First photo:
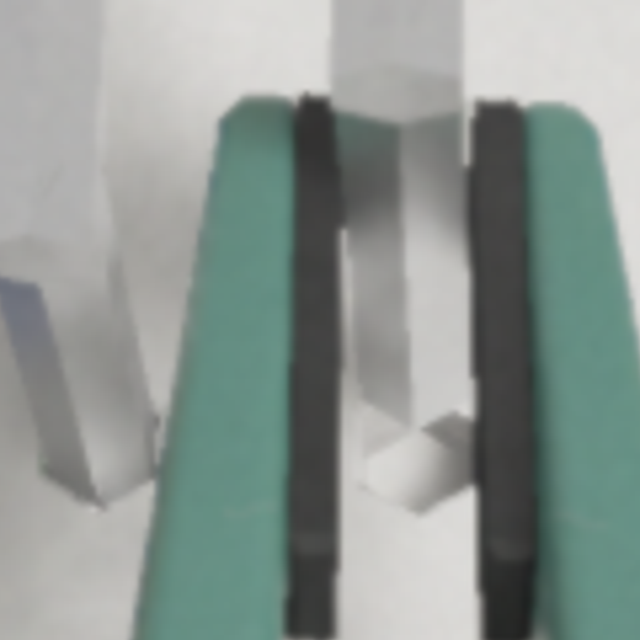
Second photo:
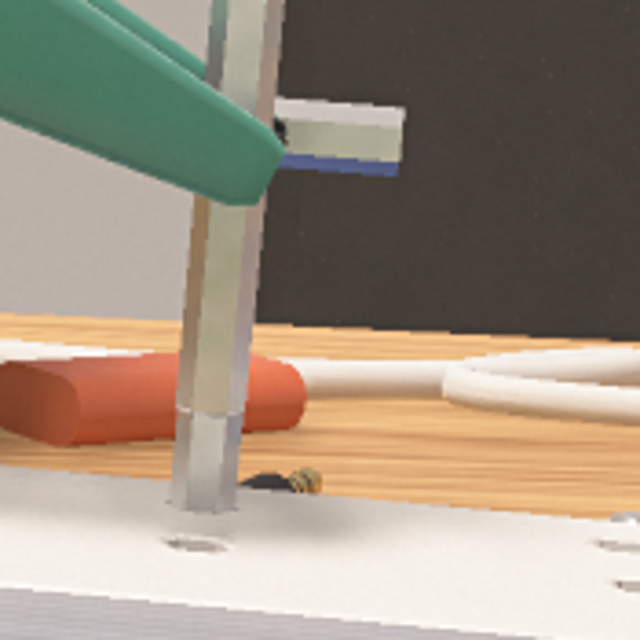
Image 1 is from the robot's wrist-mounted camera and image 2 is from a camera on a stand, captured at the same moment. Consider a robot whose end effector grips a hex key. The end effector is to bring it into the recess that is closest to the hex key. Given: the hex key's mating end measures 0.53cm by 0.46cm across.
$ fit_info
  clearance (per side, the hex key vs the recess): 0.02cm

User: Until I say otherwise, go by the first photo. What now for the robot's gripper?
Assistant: It's lined up and straight, so guide it straight in.
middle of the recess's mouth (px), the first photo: (417, 449)
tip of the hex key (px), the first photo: (415, 372)
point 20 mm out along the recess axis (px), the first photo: (410, 293)
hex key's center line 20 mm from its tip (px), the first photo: (406, 198)
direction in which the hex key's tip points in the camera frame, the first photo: [0.07, 0.53, 0.84]
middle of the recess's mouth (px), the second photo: (196, 543)
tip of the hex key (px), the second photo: (209, 411)
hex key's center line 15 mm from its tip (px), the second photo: (228, 214)
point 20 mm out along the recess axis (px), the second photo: (220, 284)
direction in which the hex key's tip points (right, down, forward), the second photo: [-0.07, 0.97, 0.25]
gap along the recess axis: 10.3 mm
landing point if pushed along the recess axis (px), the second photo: (197, 543)
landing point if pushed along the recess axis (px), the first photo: (418, 448)
